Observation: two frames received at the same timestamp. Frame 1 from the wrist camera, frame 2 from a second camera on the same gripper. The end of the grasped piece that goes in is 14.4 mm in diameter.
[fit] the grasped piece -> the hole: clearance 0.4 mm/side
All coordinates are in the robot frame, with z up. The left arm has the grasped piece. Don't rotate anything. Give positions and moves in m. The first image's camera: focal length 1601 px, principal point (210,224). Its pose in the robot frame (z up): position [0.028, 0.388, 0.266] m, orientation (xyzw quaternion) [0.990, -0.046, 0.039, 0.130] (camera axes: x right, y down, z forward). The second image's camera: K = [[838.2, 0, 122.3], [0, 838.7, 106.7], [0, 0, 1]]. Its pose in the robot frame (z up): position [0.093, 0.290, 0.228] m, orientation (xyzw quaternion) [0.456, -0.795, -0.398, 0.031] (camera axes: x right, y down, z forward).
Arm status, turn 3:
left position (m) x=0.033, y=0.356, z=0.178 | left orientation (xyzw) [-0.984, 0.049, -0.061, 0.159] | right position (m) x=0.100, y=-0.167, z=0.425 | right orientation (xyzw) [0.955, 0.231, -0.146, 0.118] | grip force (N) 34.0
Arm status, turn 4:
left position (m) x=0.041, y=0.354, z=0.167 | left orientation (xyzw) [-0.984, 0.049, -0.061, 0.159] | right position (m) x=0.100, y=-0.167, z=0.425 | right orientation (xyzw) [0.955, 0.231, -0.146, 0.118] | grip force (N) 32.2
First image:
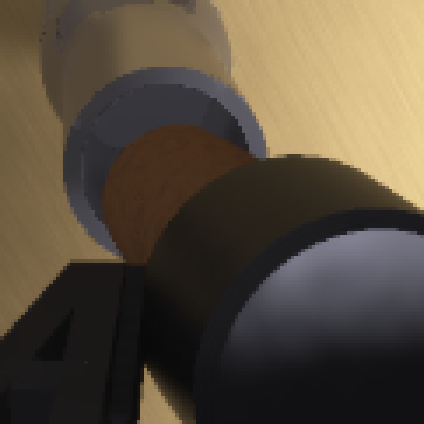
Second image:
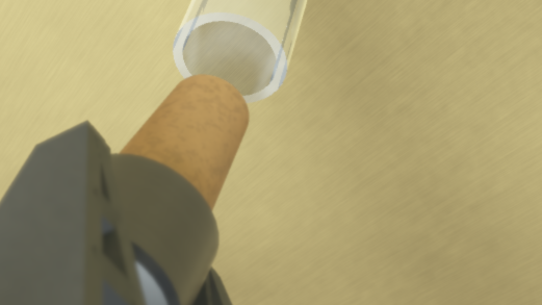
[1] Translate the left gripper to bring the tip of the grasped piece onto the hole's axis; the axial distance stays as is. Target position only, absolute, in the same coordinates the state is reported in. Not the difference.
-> x=0.041, y=0.354, z=0.167
